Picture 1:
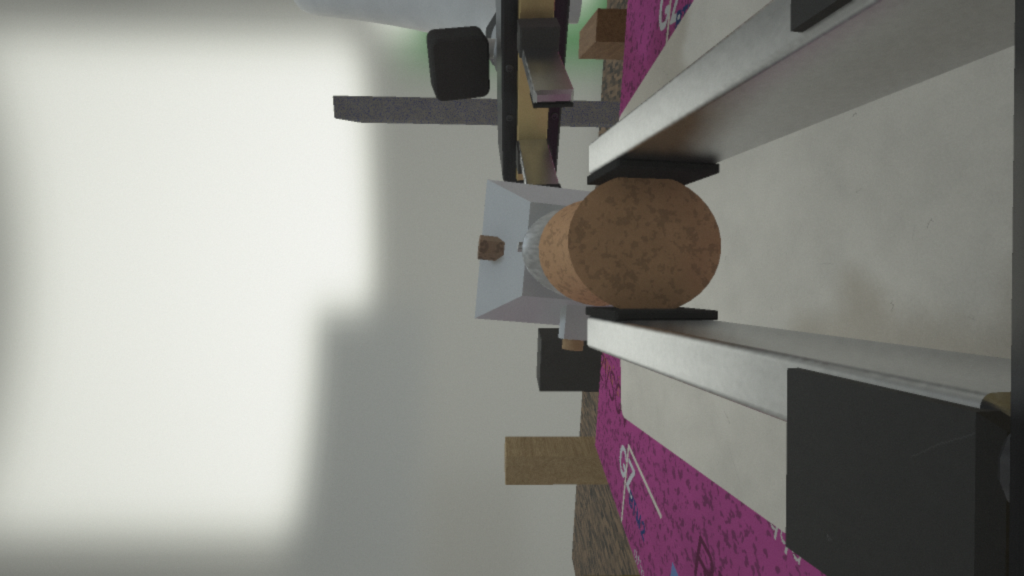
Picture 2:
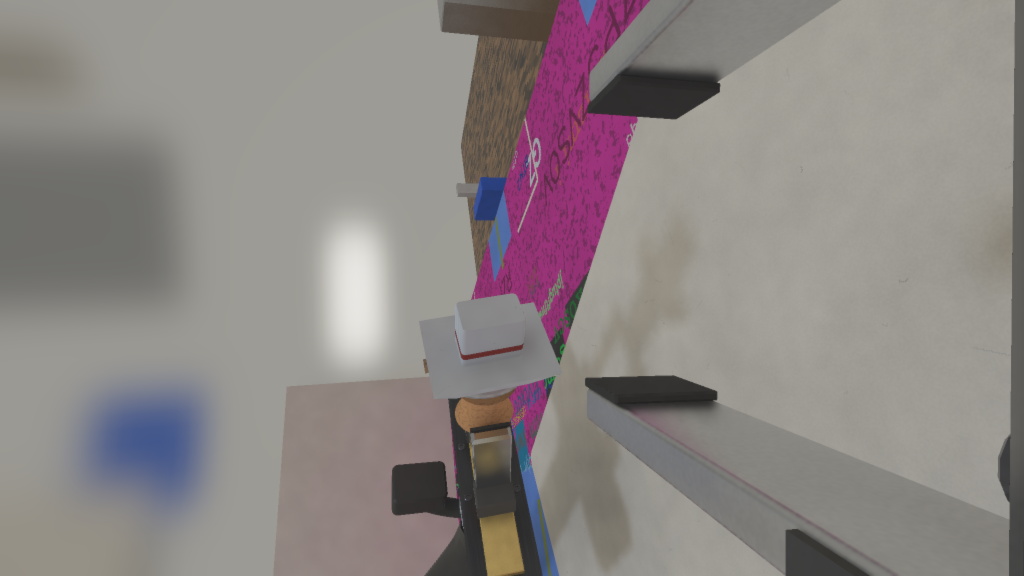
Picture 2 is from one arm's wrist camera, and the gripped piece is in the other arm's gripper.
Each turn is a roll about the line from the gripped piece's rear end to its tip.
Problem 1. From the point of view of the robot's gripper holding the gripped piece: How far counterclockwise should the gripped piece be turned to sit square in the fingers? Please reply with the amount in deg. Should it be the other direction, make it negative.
4.7
